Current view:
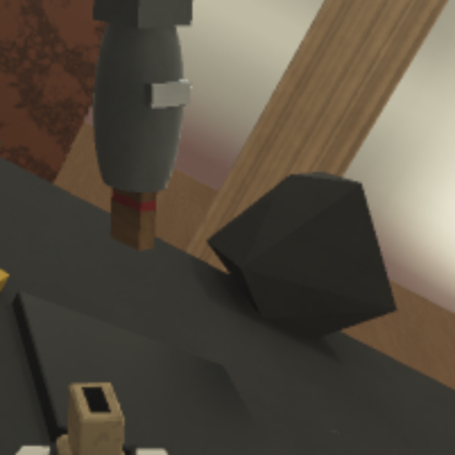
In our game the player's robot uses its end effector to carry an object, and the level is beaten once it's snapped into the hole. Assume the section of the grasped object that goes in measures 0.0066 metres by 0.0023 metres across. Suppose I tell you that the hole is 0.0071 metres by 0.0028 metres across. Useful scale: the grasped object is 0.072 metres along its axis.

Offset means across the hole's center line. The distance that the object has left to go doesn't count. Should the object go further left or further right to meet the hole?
left
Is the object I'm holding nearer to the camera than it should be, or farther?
It's farther than it should be.
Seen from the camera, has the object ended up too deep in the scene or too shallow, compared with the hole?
Too deep
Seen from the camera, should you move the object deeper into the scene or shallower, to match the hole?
Shallower
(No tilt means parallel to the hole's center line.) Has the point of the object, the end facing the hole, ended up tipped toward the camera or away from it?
Toward the camera
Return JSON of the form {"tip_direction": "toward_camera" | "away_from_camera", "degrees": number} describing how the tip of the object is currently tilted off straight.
{"tip_direction": "toward_camera", "degrees": 5}
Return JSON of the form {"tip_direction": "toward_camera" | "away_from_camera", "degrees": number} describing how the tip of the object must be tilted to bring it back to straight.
{"tip_direction": "away_from_camera", "degrees": 5}
